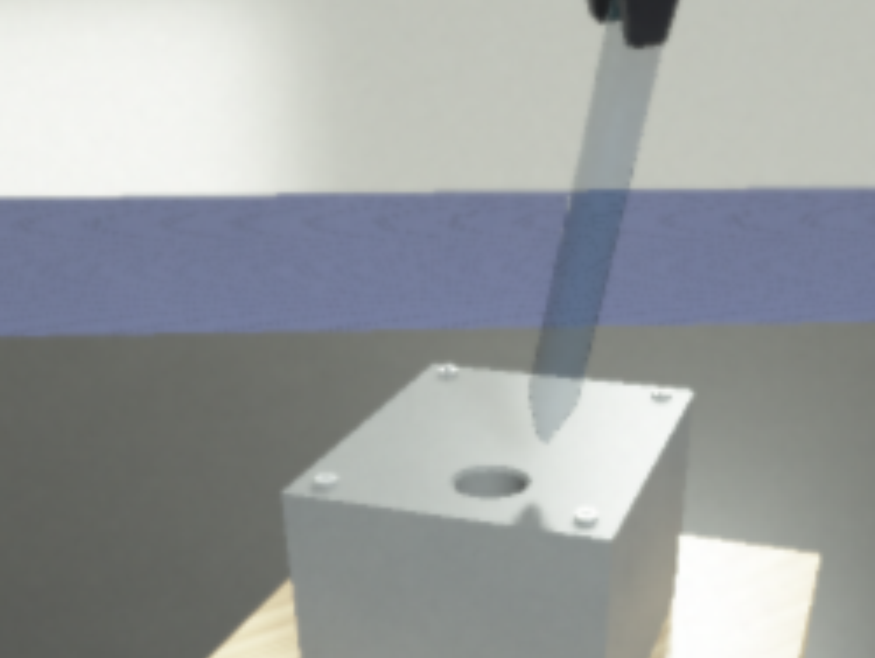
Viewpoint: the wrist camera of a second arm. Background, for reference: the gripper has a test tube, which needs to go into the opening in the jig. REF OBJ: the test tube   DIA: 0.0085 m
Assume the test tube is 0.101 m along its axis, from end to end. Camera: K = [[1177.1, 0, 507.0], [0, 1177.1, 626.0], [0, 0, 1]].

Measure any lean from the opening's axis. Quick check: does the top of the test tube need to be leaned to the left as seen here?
Yes.

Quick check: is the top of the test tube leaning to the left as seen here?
No.

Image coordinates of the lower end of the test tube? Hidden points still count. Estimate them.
(543, 439)

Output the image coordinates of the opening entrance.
(490, 481)

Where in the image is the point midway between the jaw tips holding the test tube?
(627, 32)

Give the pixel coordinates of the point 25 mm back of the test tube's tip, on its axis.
(575, 295)

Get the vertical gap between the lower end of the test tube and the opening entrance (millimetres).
7 mm

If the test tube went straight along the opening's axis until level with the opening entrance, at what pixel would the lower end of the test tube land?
(542, 476)

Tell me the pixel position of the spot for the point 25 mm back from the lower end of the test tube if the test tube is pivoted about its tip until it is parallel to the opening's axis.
(545, 291)

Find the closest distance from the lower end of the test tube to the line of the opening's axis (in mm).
9 mm
